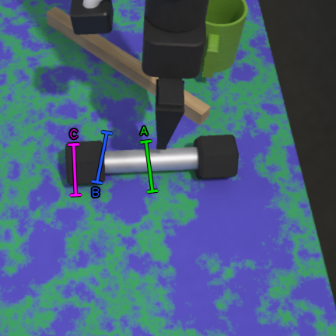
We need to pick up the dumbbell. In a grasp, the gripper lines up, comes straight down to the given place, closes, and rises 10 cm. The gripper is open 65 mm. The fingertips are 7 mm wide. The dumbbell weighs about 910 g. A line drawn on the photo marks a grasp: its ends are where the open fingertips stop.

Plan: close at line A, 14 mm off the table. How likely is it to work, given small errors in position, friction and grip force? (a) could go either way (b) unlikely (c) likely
c
